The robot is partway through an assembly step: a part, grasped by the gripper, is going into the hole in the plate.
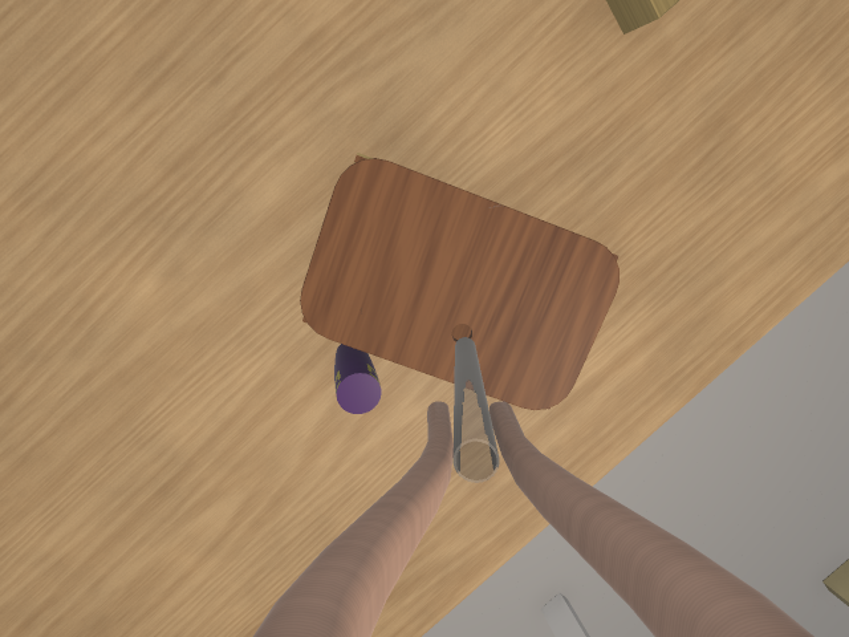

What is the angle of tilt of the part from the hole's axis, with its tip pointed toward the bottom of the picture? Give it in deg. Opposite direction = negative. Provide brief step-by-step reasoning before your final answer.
Tip at [465, 347]
50 mm back along its center line: [468, 377]
If it were straight, that would be at [478, 390]
The difference has a component of 12.2 px toward the top of the picture
At about 3.1 px/mm, that's 12.2 / 3.1 = 3.9 mm
Its tail end leans asin(3.9 / 50) = 4° that way, so its tip points toward the bottom of the picture
=> 4

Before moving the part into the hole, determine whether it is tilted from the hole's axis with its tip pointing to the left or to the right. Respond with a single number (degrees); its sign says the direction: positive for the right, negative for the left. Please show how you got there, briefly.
Tip at [465, 347]
50 mm back along its center line: [468, 377]
If it were straight, that would be at [478, 390]
The difference has a component of 10.7 px to the left
At about 3.26 px/mm, that's 10.7 / 3.26 = 3.3 mm
Its tail end leans asin(3.3 / 50) = 4° that way, so its tip points to the right
=> 4

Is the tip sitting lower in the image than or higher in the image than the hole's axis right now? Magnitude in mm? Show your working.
Tip at [465, 347], hole at [462, 333]
Gap along the axis ≈ 17.4 mm
Pushed straight in, it lands at [462, 337]
Its miss has a component of 3.3 px toward the bottom of the picture
Scale that way ≈ 2.19 px/mm
Offset = 3.3 / 2.19 = 1.5 mm
=> Lower, 1.5 mm
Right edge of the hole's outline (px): [472, 333]
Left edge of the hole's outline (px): [451, 333]
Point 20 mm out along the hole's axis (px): [465, 345]
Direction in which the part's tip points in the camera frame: [0.07, -0.13, 0.99]
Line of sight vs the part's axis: 11°
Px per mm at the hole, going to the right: 2.3
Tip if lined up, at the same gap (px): [465, 343]
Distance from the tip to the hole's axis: 1.5 mm
